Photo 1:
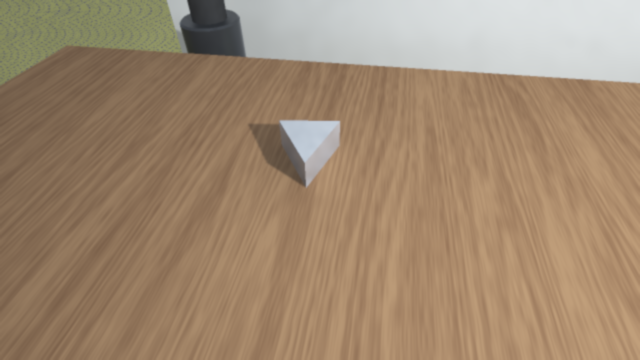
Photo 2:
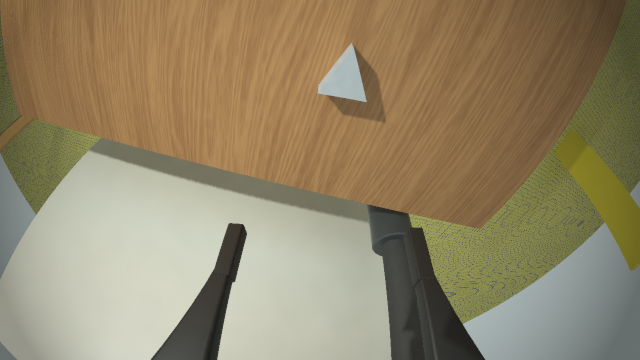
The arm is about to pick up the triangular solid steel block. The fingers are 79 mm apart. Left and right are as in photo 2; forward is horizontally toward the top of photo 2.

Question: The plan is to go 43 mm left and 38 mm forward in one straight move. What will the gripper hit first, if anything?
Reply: Nothing
